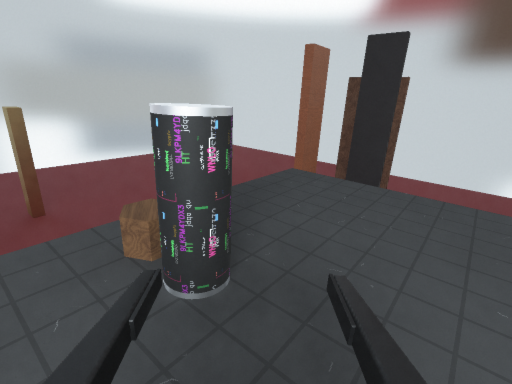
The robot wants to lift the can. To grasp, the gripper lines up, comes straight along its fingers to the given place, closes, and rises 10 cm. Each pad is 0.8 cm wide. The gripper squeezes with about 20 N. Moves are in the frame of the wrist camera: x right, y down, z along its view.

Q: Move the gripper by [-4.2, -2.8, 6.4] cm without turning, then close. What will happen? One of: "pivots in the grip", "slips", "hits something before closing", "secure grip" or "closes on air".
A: slips
